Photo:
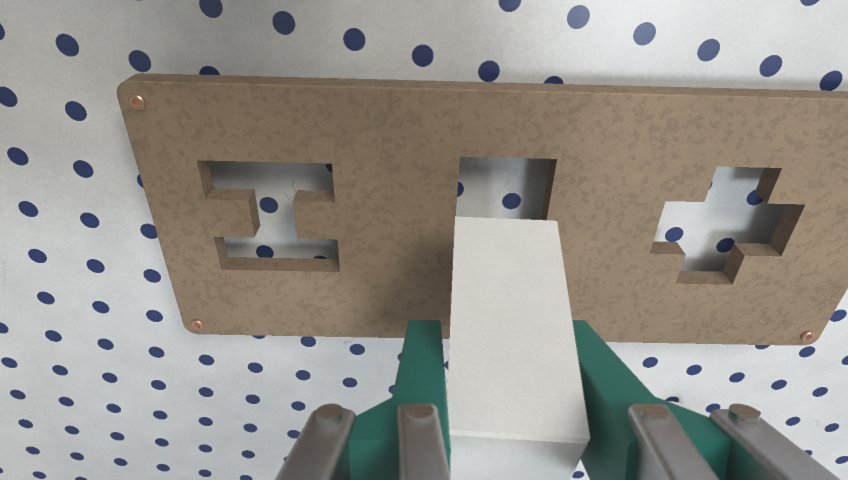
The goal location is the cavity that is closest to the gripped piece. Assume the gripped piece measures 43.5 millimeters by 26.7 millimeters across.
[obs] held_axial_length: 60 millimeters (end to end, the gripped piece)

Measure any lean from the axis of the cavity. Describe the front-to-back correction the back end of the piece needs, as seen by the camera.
Leaning toward the camera

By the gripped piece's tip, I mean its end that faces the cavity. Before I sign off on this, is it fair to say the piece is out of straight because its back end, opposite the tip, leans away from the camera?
Yes

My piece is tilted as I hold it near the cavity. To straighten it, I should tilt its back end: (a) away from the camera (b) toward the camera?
b

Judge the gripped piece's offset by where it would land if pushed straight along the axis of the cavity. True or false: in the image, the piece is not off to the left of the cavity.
False

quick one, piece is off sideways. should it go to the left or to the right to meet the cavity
to the right

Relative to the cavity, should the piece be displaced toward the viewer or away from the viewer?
Toward the viewer

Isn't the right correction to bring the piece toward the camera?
Yes

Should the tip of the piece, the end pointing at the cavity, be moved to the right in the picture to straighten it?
No

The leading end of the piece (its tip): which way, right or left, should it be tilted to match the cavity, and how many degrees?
Left, 7°

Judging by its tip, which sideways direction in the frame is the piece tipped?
Right
